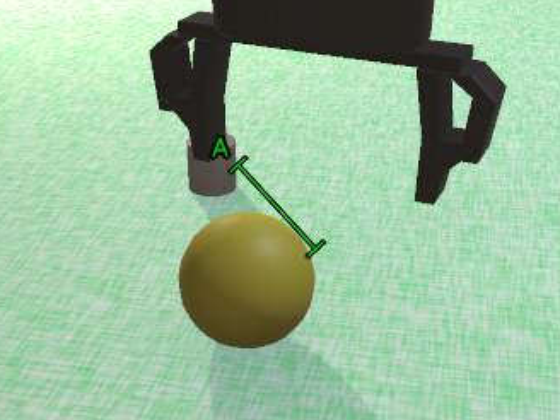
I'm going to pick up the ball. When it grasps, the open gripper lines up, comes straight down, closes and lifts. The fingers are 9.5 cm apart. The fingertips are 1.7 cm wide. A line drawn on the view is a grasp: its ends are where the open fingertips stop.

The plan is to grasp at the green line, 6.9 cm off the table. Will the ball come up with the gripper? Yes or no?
No
